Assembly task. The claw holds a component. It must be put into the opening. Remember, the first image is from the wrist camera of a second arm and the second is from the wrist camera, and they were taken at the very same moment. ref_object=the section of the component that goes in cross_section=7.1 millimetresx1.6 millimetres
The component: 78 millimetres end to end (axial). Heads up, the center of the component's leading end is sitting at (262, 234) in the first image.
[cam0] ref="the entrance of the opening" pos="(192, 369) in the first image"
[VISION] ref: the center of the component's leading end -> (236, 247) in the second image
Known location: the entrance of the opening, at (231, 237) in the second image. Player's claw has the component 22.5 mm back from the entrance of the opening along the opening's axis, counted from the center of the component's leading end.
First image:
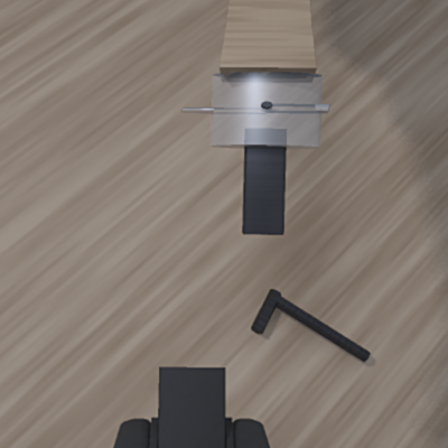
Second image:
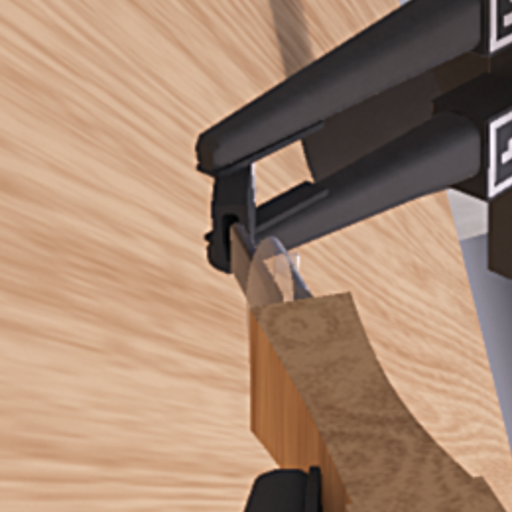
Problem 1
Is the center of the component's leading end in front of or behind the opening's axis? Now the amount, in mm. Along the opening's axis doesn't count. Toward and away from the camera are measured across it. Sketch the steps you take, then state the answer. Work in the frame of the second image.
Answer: The second image: leading end at (236, 247), opening at (231, 237)
The first image: leading end at (262, 234), opening at (192, 369)
Let g be the gap along the axis, d the offset away from the second image's camera, and s the offset to the right in the second image
s ≈ 0.8 mm
In the second image it looks 1.1 mm out along the axis: 0.51 g + 0.86 d = 1.1
In the first image it looks 22.6 mm out along the axis: 0.99 g - 0.02 d + 0.14 s = 22.6
Solving: g = 22.5 mm, d = -12.0 mm
=> In front, 12.0 mm
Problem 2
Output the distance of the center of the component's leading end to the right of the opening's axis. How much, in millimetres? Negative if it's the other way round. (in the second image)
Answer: +0.8
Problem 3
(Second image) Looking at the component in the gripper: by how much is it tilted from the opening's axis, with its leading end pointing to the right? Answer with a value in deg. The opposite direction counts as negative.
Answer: -17
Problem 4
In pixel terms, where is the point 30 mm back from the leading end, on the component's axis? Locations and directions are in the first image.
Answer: (267, 56)
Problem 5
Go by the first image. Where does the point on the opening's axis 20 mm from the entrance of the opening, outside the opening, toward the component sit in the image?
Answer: (193, 252)
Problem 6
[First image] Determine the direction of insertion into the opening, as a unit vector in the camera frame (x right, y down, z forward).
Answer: [-0.01, 0.96, -0.27]
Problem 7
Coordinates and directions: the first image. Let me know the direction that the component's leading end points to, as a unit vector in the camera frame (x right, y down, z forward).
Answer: [-0.02, 1.00, 0.02]
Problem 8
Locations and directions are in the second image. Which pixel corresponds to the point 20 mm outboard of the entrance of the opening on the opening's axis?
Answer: (224, 315)
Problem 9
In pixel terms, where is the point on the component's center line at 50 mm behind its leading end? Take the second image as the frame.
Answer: (373, 493)
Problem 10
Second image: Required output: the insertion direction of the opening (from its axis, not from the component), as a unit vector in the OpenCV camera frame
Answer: [-0.08, -0.46, 0.88]
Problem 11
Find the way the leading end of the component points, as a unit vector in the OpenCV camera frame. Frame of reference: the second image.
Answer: [-0.37, -0.41, 0.83]
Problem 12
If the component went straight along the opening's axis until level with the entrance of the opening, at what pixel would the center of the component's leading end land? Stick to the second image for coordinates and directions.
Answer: (243, 164)
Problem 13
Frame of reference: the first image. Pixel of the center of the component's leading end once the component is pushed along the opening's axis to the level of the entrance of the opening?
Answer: (265, 367)
